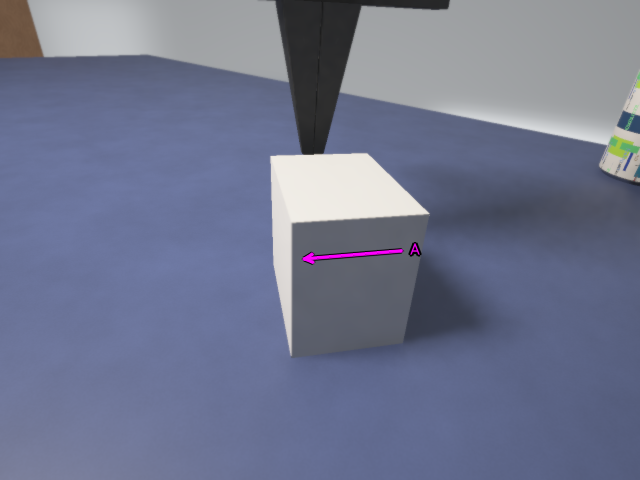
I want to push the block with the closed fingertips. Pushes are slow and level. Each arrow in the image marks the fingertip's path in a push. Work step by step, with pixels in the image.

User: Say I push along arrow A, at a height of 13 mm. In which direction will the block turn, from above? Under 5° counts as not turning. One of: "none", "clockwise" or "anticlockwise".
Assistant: Center of mass: (333, 244)
Path: (401, 250) to (304, 258)
Looking along the push, its line passes 20 mm right of the center of mass.
Pushing on the right turns it counterclockwise.
Answer: anticlockwise
